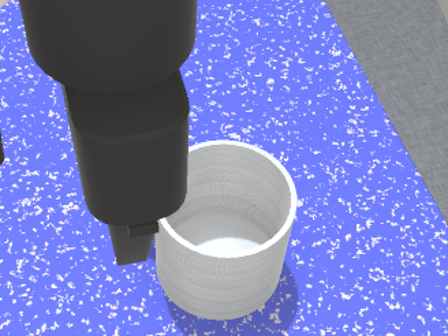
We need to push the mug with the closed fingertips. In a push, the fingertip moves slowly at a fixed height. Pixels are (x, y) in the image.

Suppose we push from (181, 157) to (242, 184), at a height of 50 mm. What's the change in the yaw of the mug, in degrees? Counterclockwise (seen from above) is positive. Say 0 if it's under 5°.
-38
